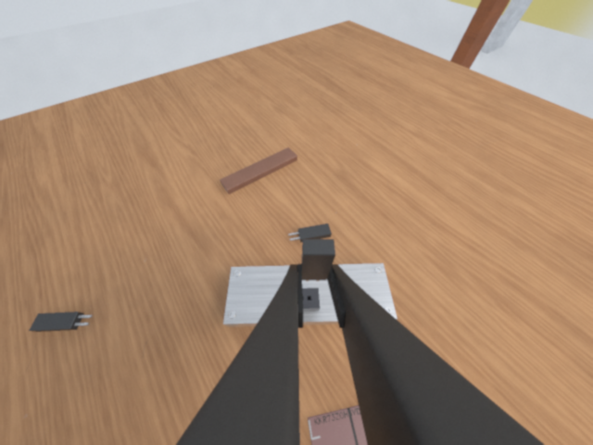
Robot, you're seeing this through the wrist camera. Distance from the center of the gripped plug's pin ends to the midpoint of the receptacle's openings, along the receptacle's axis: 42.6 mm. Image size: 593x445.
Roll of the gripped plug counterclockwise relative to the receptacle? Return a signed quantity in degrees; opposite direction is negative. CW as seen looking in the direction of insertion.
-1

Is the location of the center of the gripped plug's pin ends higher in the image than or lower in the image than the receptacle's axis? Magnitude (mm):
Lower, 1 mm

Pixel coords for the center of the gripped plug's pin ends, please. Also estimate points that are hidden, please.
(312, 280)

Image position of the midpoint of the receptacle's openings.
(305, 298)

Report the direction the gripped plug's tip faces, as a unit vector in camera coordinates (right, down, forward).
[0.00, 0.53, 0.85]

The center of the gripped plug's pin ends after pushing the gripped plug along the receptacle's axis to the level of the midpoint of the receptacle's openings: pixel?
(308, 300)

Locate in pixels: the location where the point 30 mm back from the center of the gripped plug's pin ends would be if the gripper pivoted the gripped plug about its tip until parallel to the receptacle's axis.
(317, 254)
